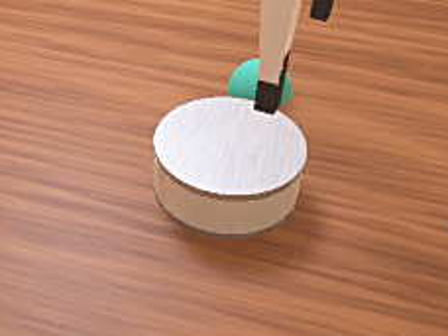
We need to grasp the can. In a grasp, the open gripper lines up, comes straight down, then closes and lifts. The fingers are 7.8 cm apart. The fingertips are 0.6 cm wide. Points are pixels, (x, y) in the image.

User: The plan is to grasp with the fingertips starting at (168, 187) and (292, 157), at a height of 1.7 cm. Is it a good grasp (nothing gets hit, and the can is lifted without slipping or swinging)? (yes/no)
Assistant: no
